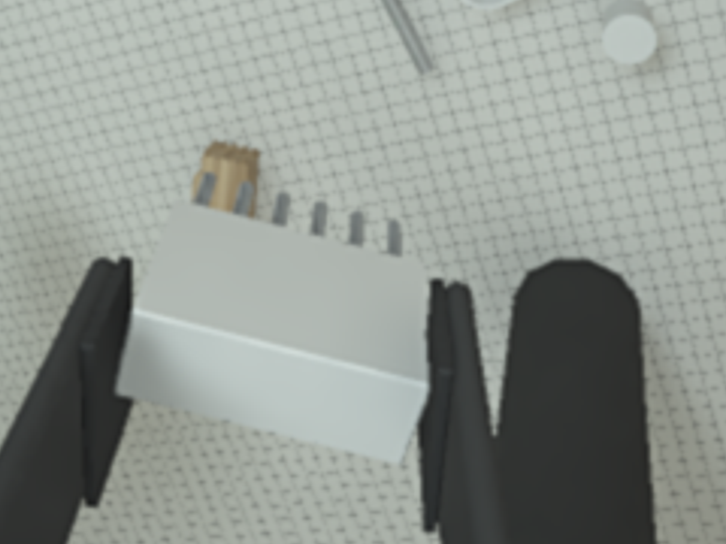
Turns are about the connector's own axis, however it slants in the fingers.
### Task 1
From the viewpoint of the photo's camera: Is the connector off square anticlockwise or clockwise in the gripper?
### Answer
clockwise
